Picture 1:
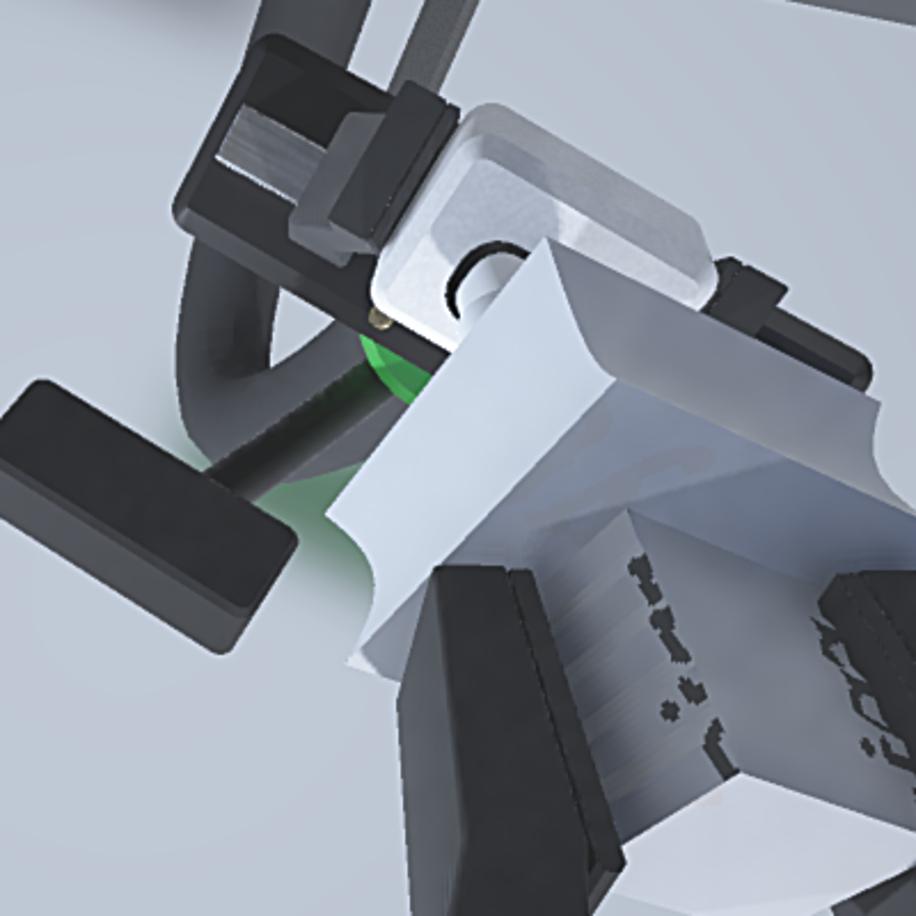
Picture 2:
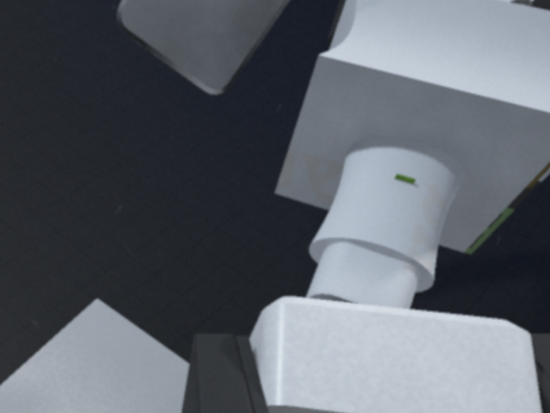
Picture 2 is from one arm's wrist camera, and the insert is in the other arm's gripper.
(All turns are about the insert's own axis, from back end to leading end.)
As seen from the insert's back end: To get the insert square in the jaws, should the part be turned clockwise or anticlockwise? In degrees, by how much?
Anticlockwise, 25°

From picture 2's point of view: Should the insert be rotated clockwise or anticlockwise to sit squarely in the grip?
Clockwise

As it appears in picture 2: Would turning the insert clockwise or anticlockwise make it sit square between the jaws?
Clockwise
